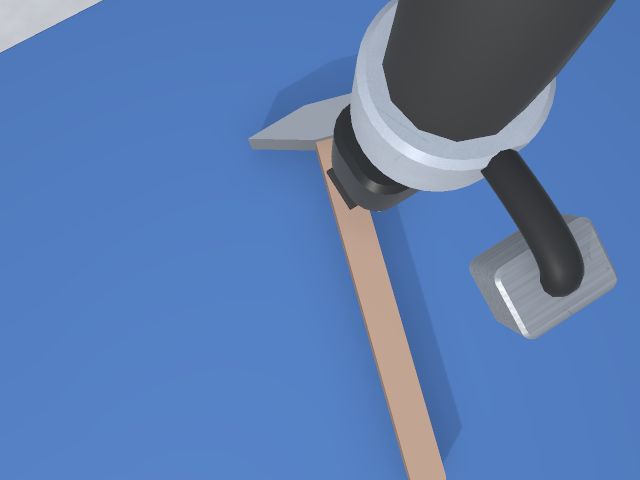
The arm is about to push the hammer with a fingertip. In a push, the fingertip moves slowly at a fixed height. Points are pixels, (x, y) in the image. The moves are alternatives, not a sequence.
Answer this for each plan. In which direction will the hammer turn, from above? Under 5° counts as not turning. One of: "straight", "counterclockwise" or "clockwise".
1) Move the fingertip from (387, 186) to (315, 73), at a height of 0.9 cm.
counterclockwise
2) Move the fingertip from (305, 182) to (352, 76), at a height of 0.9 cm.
clockwise
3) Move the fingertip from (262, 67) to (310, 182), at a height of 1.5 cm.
counterclockwise
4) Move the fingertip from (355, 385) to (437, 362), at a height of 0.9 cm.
counterclockwise
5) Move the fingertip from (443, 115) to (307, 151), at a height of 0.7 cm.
counterclockwise
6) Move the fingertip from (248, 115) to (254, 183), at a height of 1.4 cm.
counterclockwise
